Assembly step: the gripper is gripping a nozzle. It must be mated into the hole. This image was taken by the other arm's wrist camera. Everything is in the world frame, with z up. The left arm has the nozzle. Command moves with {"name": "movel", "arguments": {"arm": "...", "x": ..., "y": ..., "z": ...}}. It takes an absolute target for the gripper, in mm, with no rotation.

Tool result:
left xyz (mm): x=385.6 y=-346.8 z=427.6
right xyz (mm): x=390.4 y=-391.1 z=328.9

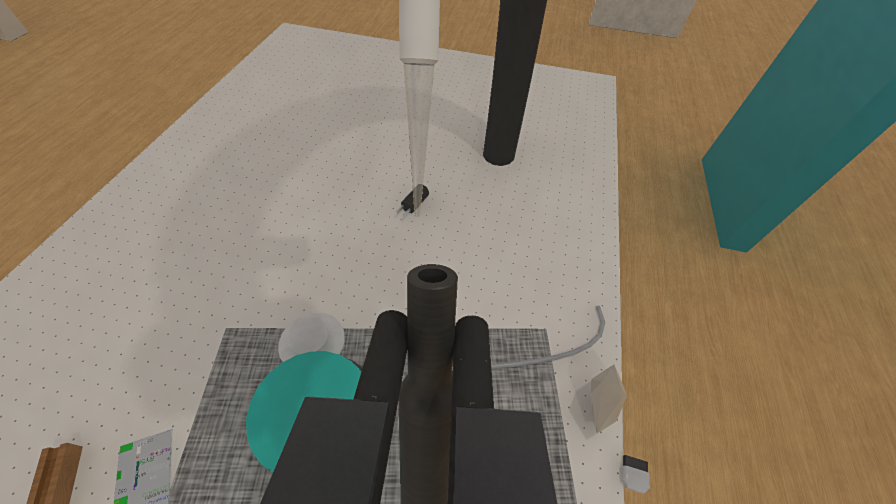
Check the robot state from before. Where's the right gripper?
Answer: x=390.4 y=-391.1 z=328.9
